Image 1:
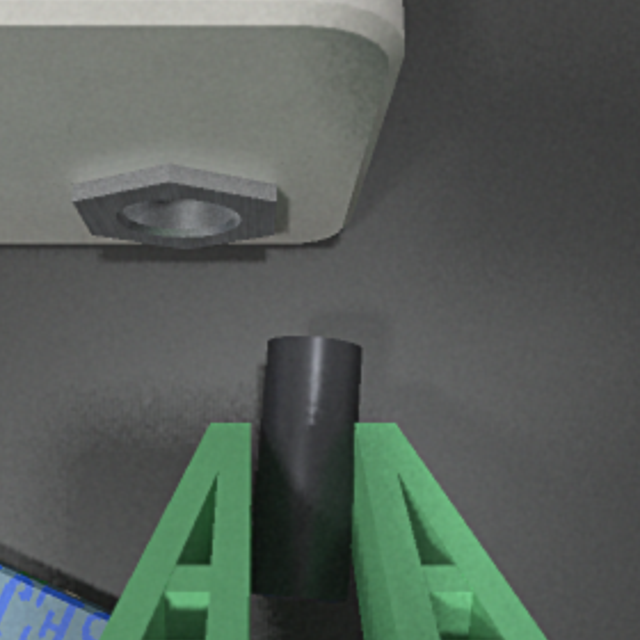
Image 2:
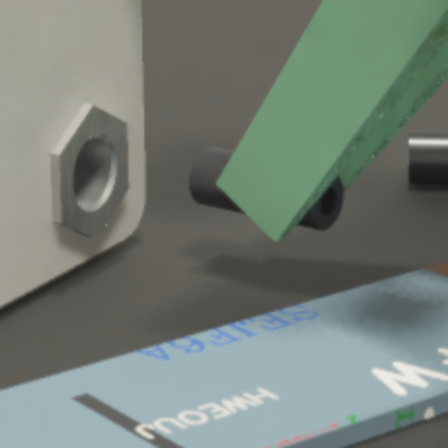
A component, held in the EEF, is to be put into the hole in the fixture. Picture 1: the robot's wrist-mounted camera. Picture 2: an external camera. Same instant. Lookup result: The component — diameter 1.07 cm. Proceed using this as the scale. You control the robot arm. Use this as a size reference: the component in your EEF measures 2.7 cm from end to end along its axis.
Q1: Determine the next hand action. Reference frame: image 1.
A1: Tilt the component's rear end 5° right, pivoting on its tip. Move the component 15.4 mm left and 2.7 mm towards the camera. Then guide it straight in.
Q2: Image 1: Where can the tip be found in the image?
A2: (315, 345)
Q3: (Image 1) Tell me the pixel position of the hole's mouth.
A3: (178, 219)
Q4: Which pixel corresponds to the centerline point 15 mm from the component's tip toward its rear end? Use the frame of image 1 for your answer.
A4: (305, 482)
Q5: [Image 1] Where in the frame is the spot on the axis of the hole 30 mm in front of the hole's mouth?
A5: (172, 492)
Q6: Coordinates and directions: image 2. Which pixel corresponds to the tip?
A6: (206, 175)
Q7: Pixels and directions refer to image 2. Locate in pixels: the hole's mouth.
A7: (95, 172)
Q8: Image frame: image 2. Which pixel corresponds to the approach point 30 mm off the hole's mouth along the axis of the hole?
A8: (239, 197)
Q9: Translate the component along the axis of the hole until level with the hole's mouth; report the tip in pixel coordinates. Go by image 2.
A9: (141, 164)
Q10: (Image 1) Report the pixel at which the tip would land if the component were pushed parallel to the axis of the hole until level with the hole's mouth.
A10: (312, 227)
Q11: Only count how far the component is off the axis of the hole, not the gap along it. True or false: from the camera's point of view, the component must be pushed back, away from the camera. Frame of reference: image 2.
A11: False
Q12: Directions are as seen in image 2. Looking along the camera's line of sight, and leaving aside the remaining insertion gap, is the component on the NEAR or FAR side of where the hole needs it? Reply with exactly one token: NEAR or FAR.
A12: FAR
